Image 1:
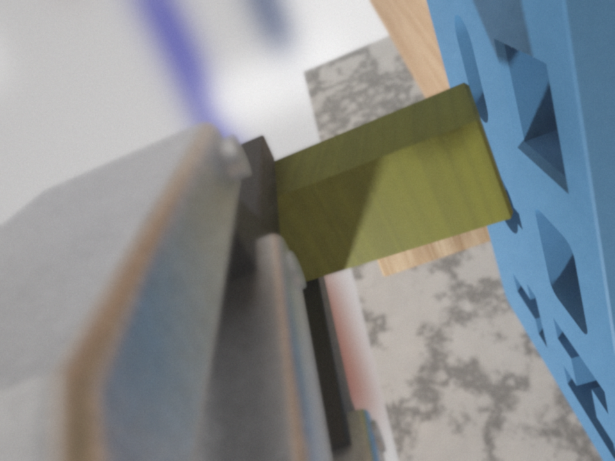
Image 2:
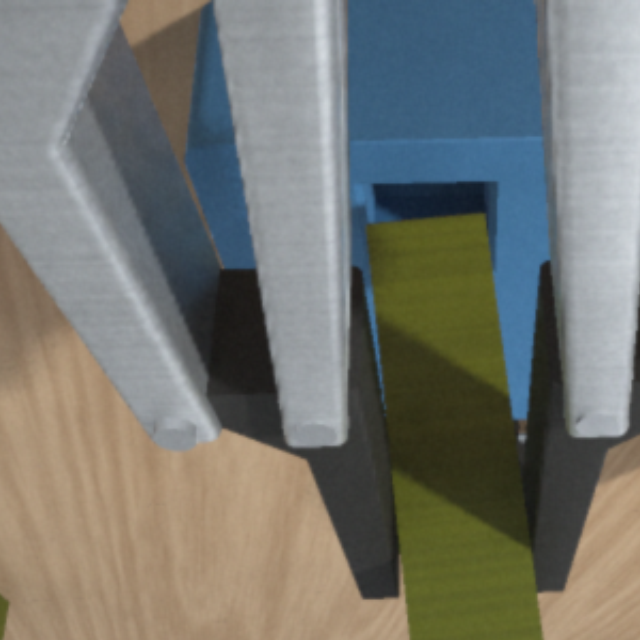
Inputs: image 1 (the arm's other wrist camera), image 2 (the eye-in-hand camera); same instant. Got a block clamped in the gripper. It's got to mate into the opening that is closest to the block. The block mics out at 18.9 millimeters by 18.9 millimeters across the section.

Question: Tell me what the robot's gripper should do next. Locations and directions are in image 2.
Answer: Tilt the block's rear end 5 degrees to the left and 11 degrees toward the viewer, pivoting on its tip. Move the block 8 mm away from the viewer. Then guide it straight in.

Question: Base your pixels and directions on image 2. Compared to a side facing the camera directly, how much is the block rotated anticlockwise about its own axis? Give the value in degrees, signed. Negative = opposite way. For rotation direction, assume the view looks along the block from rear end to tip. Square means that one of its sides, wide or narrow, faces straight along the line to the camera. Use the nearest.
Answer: -2
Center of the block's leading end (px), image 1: (490, 146)
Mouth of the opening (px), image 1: (529, 112)
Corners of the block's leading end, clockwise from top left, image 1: (469, 85), (497, 166), (513, 212), (481, 121)
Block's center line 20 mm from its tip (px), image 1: (383, 184)
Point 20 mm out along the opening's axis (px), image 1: (425, 151)
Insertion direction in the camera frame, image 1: [0.93, -0.34, -0.16]
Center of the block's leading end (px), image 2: (427, 245)
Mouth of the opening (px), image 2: (429, 231)
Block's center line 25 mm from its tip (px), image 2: (444, 385)
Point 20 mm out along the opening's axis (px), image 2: (431, 324)
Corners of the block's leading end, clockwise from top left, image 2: (369, 223), (480, 212), (478, 266), (378, 276)
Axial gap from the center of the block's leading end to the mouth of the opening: 10 mm
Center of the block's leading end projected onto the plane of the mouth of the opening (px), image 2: (425, 198)
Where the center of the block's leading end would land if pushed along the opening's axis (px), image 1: (548, 124)
